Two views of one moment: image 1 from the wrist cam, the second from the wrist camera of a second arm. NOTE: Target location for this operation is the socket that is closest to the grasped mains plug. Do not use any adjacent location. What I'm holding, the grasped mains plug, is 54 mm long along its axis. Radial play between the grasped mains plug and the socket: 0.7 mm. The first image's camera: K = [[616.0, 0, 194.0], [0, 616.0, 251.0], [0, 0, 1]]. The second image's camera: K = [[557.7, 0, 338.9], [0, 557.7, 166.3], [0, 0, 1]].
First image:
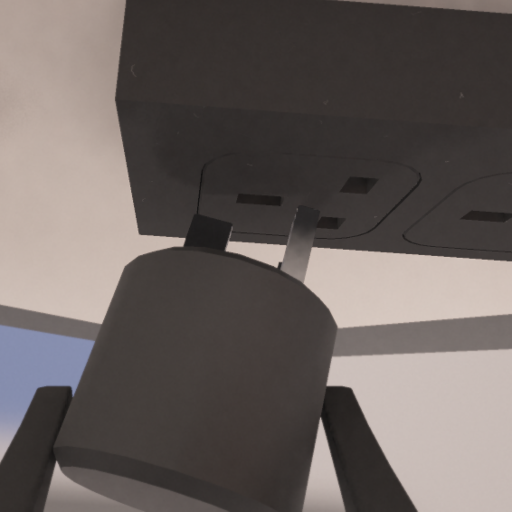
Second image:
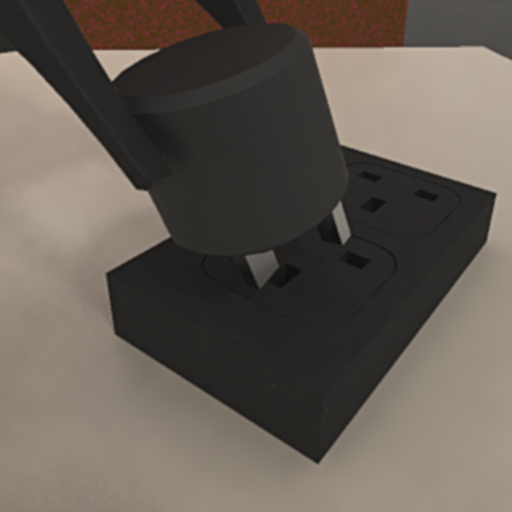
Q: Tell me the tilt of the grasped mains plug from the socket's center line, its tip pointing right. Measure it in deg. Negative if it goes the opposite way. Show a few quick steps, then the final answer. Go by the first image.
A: Tip at (249, 231)
50 mm back along its center line: (176, 483)
If it were straight, that would be at (238, 497)
The difference has a component of 56.7 px left
At about 5.83 px/mm, that's 56.7 / 5.83 = 9.7 mm
Its tail end leans asin(9.7 / 50) = 11° that way, so its tip points right
Final answer: 11
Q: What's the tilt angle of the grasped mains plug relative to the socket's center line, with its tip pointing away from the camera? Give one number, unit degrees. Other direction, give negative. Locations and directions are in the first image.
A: 14
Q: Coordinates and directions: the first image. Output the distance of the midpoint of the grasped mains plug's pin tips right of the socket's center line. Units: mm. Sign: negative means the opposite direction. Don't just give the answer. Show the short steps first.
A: Tip at (249, 231), socket at (296, 202)
Gap along the axis ≈ 6.8 mm
Pushed straight in, it lands at (250, 200)
Its miss has a component of 46.2 px left
Scale that way ≈ 4.94 px/mm
Offset = 46.2 / 4.94 = 9.4 mm
Final answer: -9.4
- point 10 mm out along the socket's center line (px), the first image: (295, 249)
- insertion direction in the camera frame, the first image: [0.06, -0.96, 0.28]
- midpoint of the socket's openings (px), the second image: (301, 261)
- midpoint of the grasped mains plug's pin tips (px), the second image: (281, 257)
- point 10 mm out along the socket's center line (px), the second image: (302, 230)
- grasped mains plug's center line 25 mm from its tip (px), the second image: (248, 174)
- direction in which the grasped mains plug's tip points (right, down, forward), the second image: [0.24, 0.84, 0.49]
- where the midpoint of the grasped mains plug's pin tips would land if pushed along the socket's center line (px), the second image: (280, 279)
